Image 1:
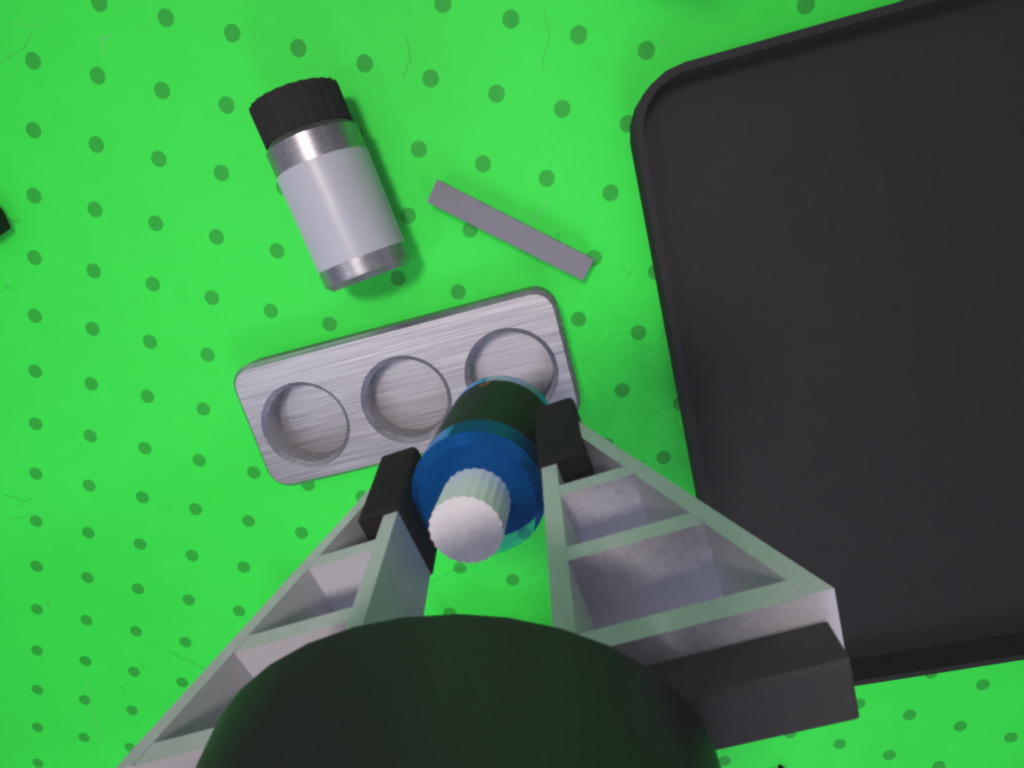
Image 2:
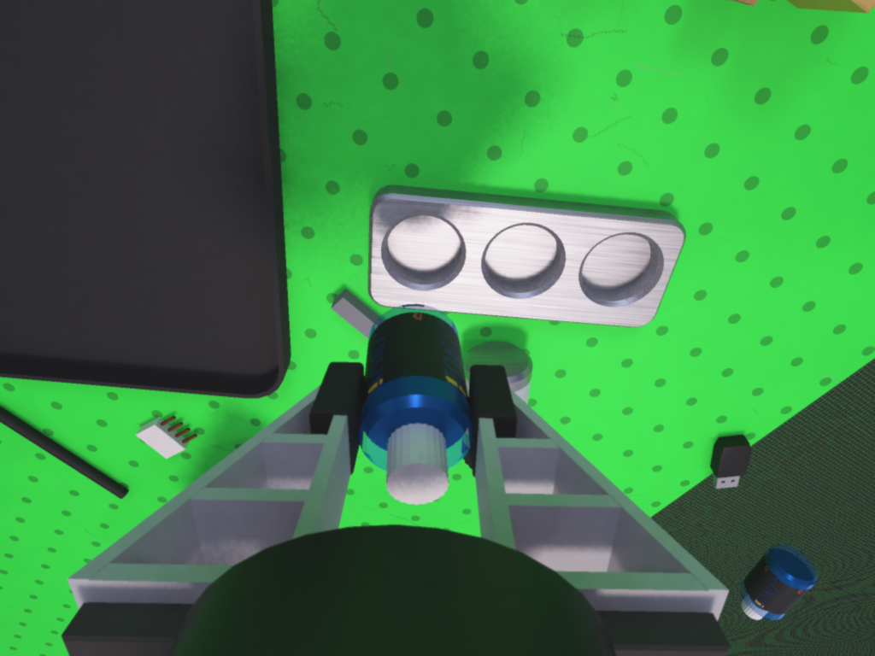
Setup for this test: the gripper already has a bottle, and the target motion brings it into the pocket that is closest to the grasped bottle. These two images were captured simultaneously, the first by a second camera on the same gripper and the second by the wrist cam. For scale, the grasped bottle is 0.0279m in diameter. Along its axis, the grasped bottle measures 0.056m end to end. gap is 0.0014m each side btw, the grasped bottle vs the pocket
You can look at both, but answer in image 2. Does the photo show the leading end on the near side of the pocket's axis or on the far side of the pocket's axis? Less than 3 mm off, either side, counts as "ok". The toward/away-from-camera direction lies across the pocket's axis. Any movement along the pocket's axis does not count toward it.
ok
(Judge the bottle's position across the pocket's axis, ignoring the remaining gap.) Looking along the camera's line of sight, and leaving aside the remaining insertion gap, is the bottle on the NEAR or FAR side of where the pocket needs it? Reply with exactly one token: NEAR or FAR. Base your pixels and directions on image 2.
FAR
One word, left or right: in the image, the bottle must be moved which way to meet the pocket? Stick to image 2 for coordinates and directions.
right
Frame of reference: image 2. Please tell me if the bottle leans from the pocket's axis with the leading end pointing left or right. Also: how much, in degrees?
3.3 deg left
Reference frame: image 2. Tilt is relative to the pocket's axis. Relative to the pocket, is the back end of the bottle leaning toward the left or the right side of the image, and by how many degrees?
Toward the right side, 3.3 degrees
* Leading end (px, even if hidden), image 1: (503, 422)
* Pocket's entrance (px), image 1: (511, 374)
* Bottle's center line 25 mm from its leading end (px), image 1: (490, 460)
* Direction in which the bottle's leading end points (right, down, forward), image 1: [0.11, -0.29, 0.95]
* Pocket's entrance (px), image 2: (423, 253)
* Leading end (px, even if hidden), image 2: (413, 338)
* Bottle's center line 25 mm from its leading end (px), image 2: (415, 391)
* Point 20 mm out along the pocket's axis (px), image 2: (422, 277)
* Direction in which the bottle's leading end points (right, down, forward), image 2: [-0.05, -0.56, 0.83]
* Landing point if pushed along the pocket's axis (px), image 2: (419, 256)
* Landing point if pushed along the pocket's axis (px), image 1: (513, 369)
